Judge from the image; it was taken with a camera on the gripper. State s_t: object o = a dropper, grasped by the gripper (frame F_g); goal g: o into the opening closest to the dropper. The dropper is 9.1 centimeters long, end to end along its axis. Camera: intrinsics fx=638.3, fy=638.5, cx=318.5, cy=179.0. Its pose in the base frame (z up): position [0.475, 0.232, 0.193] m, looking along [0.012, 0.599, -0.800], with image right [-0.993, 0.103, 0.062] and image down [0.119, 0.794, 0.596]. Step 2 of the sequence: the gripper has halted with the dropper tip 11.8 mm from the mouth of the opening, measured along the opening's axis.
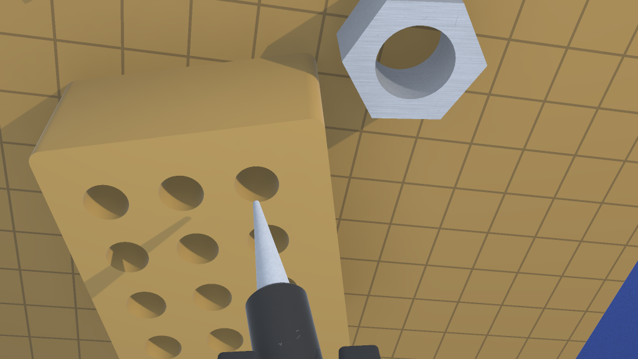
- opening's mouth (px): [256, 184]
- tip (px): [256, 202]
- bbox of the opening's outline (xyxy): [234, 166, 279, 202]
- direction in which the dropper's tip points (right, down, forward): [-0.21, -0.68, 0.70]
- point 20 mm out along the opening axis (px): [255, 229]
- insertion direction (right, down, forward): [-0.06, -0.60, 0.80]
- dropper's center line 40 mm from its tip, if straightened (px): [253, 312]
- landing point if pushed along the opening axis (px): [256, 177]
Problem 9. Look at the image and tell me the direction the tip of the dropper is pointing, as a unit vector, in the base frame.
[0.14, -0.14, -0.98]
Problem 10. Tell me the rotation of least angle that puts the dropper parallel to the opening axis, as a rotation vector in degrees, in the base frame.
[8, 8, 0]
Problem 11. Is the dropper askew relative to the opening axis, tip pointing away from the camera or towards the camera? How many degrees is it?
towards, 7°
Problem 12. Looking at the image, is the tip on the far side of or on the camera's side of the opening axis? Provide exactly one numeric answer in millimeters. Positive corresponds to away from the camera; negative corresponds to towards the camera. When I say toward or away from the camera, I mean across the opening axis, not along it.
-2.6
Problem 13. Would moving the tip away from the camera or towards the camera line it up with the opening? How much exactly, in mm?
away, 2.6 mm
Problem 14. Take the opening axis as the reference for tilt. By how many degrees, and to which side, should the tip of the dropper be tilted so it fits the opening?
9° to the right
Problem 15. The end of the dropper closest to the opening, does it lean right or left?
It leans left.
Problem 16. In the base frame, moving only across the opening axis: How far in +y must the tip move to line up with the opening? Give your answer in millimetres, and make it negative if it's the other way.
2.6
